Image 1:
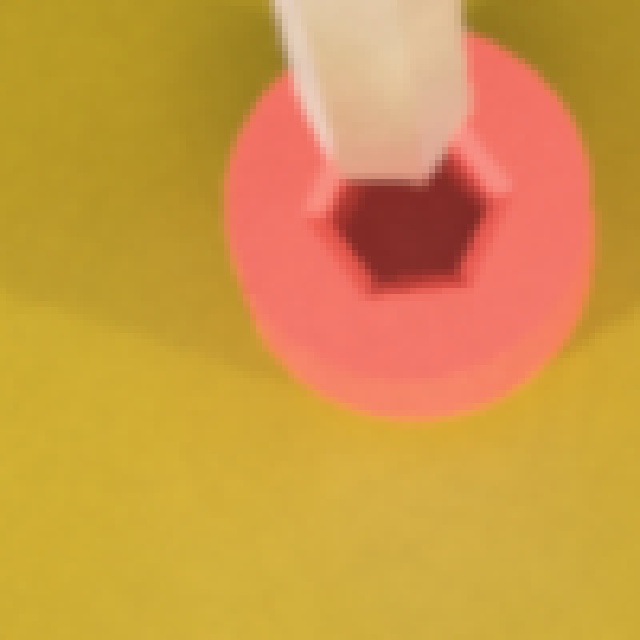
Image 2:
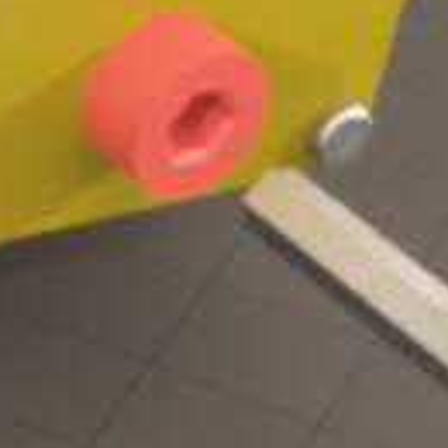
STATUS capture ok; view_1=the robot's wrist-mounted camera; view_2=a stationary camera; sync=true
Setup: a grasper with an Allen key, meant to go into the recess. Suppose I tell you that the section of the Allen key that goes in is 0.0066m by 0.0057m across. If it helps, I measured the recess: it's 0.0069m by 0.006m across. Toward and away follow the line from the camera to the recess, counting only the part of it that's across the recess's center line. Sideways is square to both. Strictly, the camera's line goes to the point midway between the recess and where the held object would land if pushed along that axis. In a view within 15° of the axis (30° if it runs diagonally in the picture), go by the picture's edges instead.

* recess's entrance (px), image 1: (408, 201)
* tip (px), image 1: (386, 109)
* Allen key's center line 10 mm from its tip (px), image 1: (375, 48)
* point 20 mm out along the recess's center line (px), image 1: (386, 76)
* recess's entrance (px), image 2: (201, 127)
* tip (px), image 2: (267, 196)
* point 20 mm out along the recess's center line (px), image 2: (342, 244)
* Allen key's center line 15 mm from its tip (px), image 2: (376, 283)
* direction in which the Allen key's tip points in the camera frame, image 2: [-0.49, -0.57, 0.66]
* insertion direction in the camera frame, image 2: [-0.49, -0.59, 0.65]
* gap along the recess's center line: 10 mm
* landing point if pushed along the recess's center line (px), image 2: (200, 140)
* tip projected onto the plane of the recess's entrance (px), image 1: (397, 168)

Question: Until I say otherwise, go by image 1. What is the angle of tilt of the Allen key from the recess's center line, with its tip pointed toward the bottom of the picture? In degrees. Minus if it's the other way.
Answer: -1

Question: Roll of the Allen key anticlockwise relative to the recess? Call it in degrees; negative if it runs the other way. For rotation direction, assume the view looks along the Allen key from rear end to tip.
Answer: -9

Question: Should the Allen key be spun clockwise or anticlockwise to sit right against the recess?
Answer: anticlockwise

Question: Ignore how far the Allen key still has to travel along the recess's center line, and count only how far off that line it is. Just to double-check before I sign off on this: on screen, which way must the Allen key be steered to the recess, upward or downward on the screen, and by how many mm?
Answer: Downward, 1 mm

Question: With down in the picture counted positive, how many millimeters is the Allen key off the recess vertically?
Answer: -1 mm
